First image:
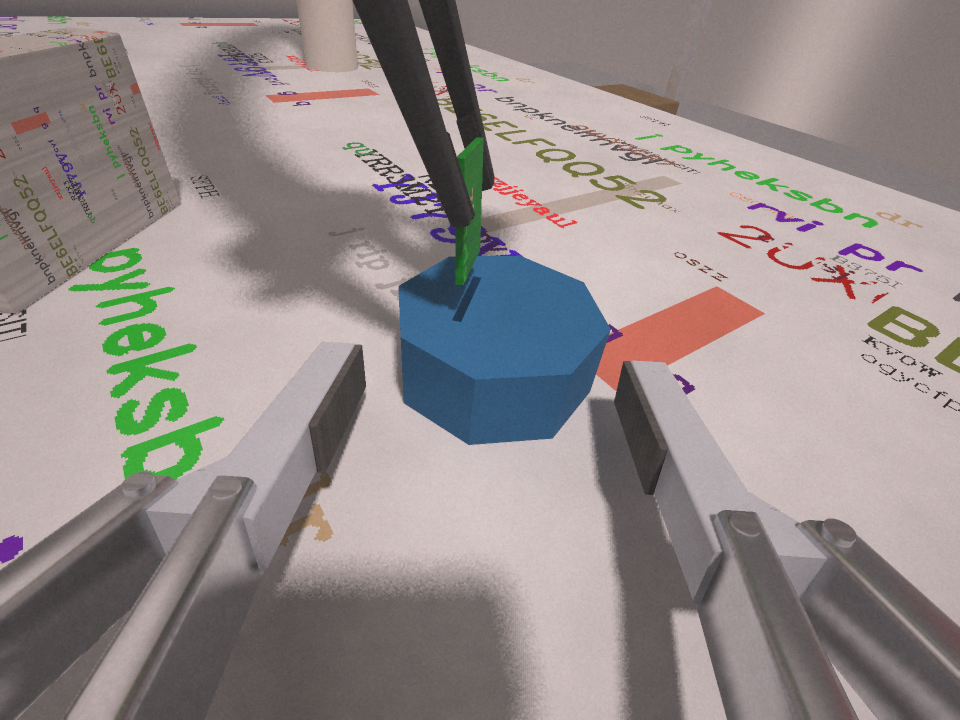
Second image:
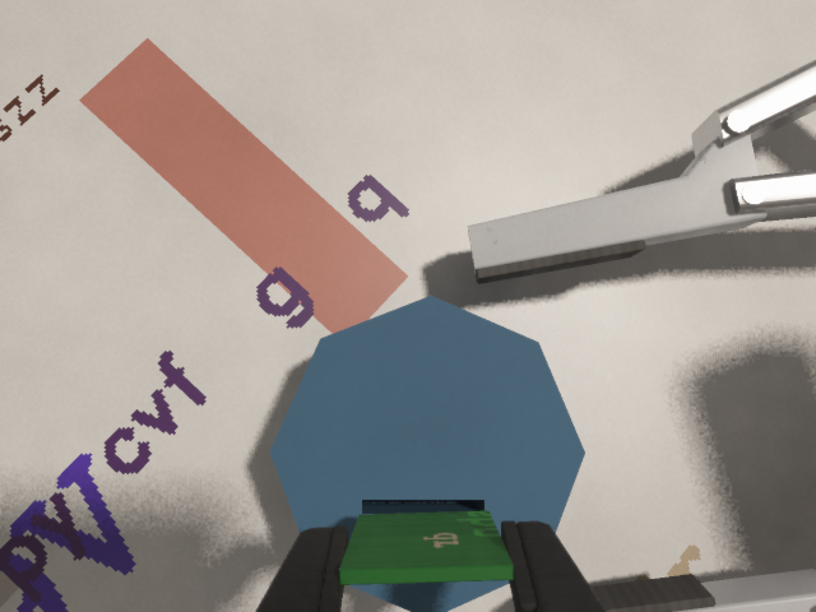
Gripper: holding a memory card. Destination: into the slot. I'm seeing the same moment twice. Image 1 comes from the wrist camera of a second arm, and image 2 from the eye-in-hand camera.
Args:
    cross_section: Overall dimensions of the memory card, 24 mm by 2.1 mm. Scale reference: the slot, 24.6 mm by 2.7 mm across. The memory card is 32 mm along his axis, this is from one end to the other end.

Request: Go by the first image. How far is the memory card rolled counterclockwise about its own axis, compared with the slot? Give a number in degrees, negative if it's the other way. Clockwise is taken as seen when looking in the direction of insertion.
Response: 3
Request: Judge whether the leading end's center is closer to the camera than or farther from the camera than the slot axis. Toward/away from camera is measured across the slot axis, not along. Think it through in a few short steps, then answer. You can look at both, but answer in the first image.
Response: Leading end at (468, 266), slot at (467, 297)
Gap along the axis ≈ 9.9 mm
Pushed straight in, it lands at (466, 295)
Its miss has a component of 1.9 px farther from the camera
Scale that way ≈ 1.89 px/mm
Offset = 1.9 / 1.89 = 1.0 mm
Final answer: farther
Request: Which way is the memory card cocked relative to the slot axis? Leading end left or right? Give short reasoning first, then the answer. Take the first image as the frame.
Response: Leading end at (468, 266)
30 mm back along its center line: (470, 155)
If it were straight, that would be at (476, 159)
The difference has a component of 5.9 px left
At about 4.06 px/mm, that's 5.9 / 4.06 = 1.5 mm
Its tail end leans asin(1.5 / 30) = 3° that way, so its leading end points right
Final answer: right
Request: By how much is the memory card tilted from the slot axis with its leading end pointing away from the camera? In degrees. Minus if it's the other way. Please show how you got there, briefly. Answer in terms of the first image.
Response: If it were straight, the memory card would be seen about 59° from end-on
It's seen about 65° from end-on
Its tail end leans 65 - 59 = 6° farther from the camera, so its leading end points closer to the camera
Final answer: -6
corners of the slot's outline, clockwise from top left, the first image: (473, 276), (481, 277), (461, 322), (451, 320)
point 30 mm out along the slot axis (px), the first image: (474, 200)
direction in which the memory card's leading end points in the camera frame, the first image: [-0.03, 0.81, 0.58]
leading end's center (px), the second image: (424, 518)
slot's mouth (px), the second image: (423, 506)
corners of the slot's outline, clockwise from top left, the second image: (362, 499), (484, 499), (484, 513), (361, 513)
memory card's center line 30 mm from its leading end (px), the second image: (426, 570)
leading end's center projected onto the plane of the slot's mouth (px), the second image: (419, 509)
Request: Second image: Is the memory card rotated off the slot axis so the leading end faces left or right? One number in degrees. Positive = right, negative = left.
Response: 5
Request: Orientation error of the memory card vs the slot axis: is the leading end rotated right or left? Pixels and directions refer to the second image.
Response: right
